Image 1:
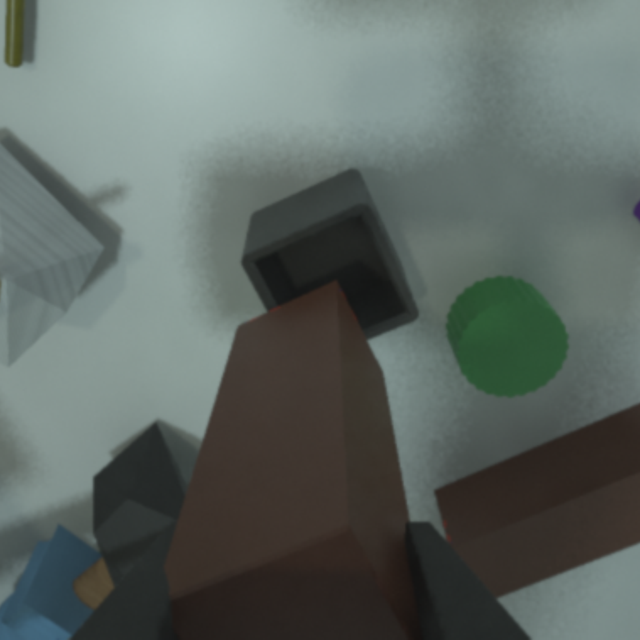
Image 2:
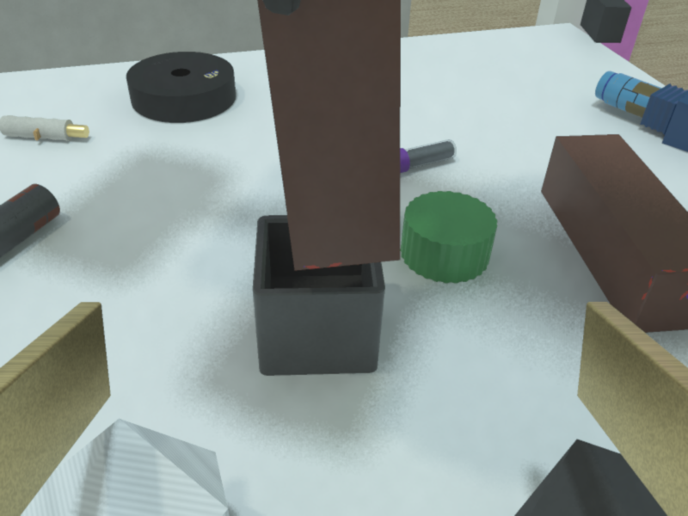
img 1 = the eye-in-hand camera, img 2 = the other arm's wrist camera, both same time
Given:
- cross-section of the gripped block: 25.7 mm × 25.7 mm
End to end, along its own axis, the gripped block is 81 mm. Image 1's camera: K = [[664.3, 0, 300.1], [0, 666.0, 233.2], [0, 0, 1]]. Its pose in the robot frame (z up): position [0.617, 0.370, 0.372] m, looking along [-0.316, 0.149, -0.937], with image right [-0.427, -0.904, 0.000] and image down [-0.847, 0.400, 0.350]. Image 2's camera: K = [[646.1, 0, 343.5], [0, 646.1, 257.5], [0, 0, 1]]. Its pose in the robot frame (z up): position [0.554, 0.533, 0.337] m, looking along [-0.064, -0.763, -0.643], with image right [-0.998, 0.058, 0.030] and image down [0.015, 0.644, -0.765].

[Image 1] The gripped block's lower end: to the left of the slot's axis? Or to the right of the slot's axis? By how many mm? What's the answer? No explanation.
5.8 mm left

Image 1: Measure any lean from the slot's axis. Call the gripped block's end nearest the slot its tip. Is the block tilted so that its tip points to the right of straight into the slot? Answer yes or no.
yes

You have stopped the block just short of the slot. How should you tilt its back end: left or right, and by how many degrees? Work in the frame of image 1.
Right, 1.7°

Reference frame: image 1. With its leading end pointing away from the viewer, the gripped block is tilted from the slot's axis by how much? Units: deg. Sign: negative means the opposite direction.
4.6

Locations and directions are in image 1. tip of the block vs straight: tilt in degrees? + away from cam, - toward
+4.6°

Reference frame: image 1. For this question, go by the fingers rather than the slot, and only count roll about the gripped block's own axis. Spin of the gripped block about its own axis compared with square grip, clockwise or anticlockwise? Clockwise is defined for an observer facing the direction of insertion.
Anticlockwise

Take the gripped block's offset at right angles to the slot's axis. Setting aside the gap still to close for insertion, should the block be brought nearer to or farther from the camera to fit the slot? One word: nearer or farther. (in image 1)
nearer

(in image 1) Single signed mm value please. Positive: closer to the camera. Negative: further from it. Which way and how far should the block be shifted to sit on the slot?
9.1

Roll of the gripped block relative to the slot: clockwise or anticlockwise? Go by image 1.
Anticlockwise

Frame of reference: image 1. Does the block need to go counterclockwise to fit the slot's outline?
No
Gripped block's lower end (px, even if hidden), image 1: [311, 348]
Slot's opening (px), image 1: [331, 289]
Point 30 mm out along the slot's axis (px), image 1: [337, 351]
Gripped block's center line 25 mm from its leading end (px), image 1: [308, 403]
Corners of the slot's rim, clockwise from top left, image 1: [253, 263], [361, 216], [406, 313], [303, 356]
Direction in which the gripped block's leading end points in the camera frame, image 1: [0.03, -0.28, 0.96]
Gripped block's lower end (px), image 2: [343, 234]
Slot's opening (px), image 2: [317, 250]
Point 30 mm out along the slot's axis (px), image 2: [318, 158]
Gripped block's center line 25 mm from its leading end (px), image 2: [337, 149]
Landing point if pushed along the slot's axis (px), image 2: [341, 270]
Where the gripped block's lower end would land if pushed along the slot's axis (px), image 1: [310, 322]
